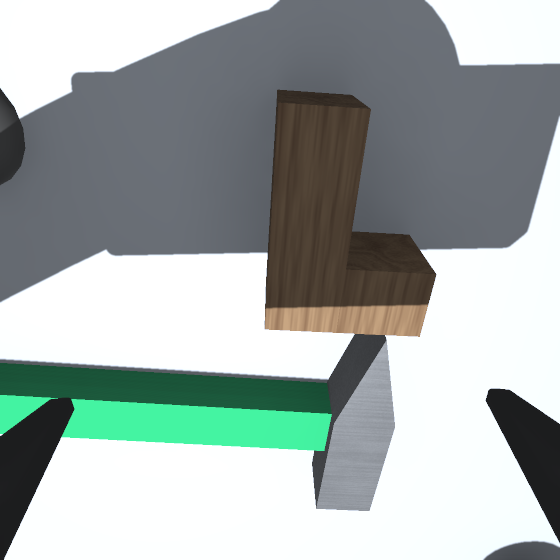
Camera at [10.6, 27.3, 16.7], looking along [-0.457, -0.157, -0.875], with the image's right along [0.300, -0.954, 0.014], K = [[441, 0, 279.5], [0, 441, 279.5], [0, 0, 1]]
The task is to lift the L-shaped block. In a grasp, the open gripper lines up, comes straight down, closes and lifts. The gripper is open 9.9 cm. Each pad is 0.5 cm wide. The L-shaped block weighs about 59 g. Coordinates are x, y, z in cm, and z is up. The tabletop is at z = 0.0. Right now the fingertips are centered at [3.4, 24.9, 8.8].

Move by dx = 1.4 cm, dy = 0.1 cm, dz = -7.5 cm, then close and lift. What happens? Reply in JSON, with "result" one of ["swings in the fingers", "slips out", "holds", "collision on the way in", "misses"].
{"result": "holds"}

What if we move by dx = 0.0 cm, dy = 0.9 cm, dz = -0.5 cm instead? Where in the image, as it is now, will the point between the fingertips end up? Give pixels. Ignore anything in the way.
[246, 377]

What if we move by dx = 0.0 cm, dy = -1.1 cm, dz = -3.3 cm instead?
[312, 330]

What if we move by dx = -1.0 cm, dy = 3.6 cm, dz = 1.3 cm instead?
[105, 440]
